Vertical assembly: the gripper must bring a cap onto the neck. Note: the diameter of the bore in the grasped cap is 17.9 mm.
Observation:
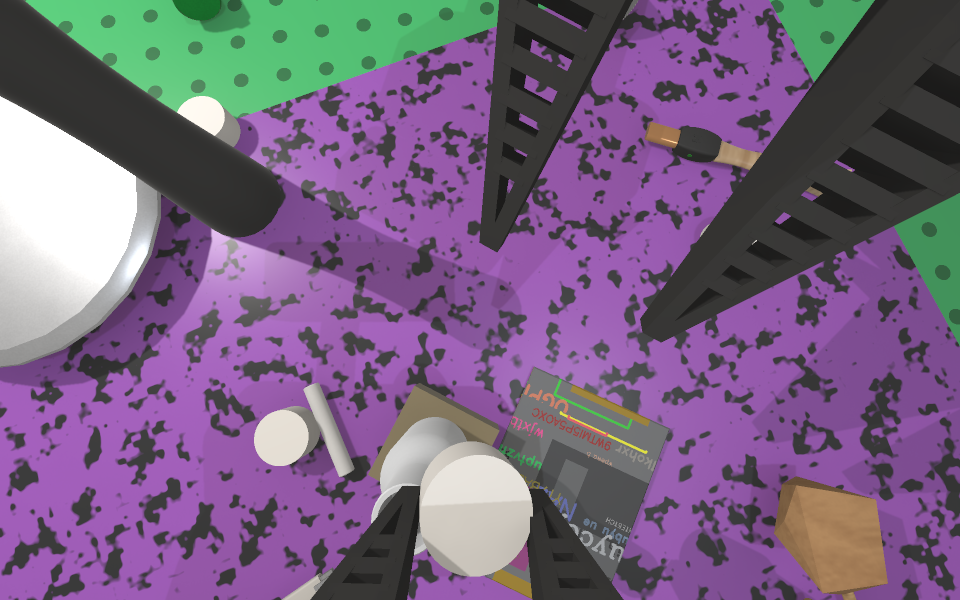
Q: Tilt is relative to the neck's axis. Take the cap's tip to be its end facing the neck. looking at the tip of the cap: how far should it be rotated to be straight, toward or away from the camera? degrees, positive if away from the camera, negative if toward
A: -2°

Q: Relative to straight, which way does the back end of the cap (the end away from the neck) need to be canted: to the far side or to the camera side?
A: Far side

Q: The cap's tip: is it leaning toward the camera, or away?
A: away

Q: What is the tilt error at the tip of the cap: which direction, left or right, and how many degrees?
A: Left, 8°

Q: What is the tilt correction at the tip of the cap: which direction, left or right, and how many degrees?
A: Right, 8°

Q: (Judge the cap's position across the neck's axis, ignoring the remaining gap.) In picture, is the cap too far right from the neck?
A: Yes

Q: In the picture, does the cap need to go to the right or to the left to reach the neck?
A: It needs to go to the left.

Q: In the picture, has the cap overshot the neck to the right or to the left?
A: It has overshot to the right.

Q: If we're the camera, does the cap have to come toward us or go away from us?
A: away from us
